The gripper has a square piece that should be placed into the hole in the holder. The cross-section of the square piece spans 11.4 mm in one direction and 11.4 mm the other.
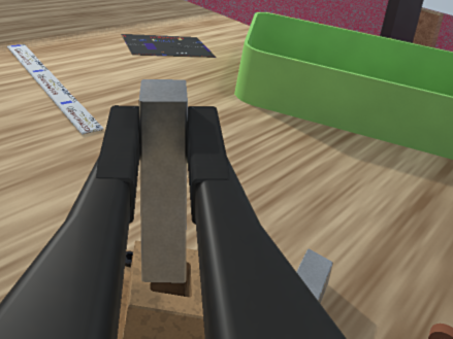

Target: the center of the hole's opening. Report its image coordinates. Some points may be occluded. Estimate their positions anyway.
(171,275)
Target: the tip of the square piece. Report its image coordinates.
(163,263)
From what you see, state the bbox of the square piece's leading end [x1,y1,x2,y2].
[141, 246, 186, 282]
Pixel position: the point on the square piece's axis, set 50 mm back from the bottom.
(163,90)
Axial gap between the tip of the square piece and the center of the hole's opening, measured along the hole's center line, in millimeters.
10.8 mm
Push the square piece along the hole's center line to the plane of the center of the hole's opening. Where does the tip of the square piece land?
(158,297)
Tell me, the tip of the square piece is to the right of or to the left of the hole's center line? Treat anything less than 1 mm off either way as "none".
Left
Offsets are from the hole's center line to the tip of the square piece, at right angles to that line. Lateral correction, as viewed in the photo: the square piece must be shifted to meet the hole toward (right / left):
Right
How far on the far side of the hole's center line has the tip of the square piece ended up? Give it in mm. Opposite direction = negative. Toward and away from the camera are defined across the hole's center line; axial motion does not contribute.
-8.0
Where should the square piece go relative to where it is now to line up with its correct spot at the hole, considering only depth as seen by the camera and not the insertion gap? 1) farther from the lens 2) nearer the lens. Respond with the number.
1
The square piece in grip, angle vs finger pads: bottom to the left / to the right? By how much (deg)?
0 degrees
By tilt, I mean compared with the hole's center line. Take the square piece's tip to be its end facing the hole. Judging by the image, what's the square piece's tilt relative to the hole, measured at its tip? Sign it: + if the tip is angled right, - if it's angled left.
8°
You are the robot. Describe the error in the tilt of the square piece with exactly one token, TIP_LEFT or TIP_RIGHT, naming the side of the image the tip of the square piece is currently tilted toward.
TIP_RIGHT
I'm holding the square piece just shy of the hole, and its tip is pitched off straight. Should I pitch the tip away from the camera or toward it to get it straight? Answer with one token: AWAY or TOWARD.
TOWARD
